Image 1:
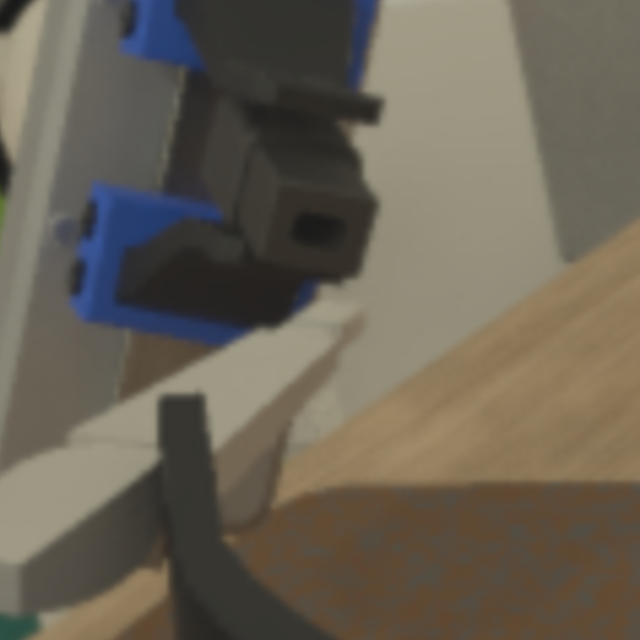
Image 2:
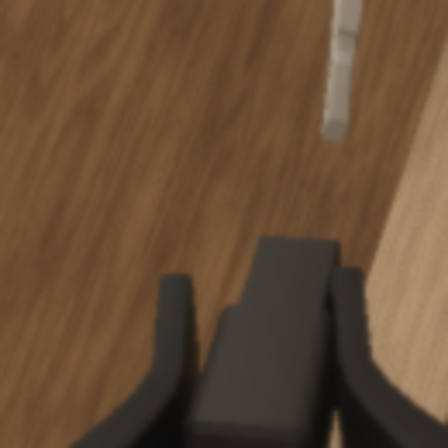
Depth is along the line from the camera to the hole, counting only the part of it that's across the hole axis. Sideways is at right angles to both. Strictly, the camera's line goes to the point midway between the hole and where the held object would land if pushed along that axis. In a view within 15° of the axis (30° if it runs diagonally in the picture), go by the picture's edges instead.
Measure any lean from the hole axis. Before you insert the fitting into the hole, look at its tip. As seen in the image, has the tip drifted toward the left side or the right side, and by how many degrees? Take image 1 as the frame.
The right side, 19 degrees

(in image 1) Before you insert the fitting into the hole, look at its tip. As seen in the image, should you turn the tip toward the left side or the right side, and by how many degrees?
The left side, 19 degrees

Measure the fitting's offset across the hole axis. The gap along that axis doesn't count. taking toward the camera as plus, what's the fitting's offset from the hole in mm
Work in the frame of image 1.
+2 mm

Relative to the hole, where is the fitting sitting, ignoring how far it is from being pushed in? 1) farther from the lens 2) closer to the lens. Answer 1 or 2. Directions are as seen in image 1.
2

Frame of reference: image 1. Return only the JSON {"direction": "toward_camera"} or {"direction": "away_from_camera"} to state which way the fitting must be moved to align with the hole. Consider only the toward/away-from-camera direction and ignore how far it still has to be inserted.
{"direction": "away_from_camera"}

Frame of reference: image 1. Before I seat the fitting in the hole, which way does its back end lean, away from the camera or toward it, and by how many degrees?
Toward the camera, by 20 degrees.

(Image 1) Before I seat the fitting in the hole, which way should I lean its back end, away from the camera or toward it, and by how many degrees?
Away from the camera, by 20 degrees.

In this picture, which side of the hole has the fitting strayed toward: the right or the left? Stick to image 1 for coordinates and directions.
It has strayed toward the left.

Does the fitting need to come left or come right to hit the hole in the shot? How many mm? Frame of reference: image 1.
Right, 3 mm

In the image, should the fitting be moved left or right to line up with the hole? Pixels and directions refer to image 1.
Right

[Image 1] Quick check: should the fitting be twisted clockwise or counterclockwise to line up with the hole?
clockwise
